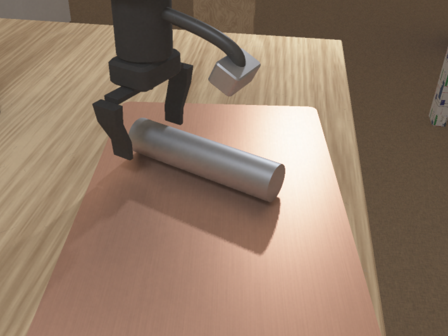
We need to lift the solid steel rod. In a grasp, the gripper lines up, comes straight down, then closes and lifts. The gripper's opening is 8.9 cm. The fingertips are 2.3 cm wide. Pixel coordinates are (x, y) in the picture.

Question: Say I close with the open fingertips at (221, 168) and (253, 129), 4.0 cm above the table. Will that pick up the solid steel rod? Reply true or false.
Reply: false
